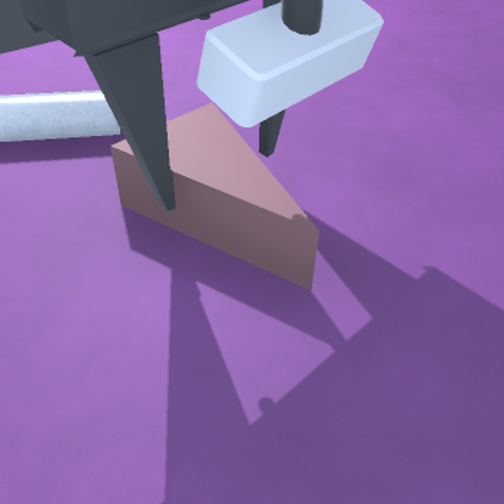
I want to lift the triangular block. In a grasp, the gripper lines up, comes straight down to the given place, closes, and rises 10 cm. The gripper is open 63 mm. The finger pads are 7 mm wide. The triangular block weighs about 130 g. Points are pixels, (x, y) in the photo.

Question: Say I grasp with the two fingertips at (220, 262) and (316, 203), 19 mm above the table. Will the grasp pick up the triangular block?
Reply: Yes
